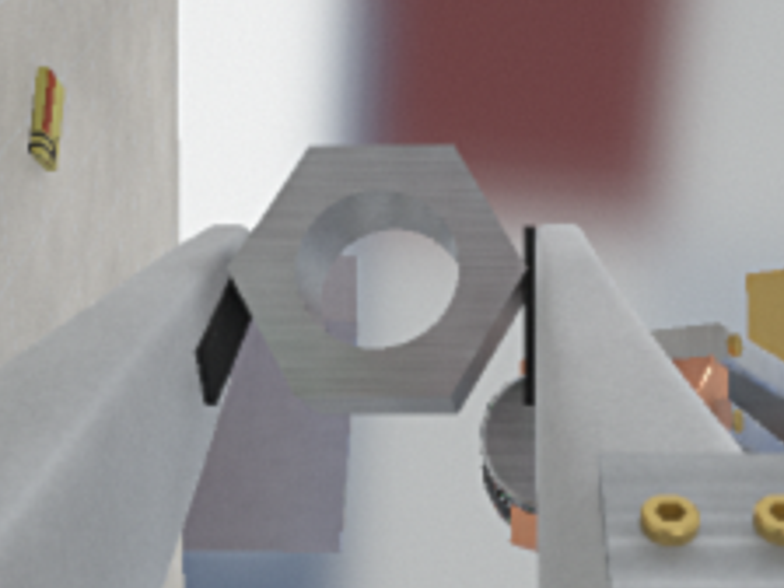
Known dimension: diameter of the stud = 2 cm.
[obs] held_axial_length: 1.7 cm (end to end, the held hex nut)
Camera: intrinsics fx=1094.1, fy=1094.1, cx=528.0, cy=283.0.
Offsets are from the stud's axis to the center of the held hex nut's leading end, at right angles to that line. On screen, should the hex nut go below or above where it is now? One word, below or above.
below
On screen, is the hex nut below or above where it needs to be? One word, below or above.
above
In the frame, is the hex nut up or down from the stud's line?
It's up from the line in the frame.
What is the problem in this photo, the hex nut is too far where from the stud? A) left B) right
A
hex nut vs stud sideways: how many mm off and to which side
21.8 mm, left
